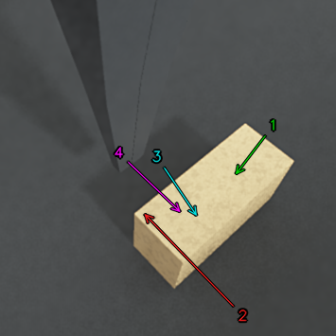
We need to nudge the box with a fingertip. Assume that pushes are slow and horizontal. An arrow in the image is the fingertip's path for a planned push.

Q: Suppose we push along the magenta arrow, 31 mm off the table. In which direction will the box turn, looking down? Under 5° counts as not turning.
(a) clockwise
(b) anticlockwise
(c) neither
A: b
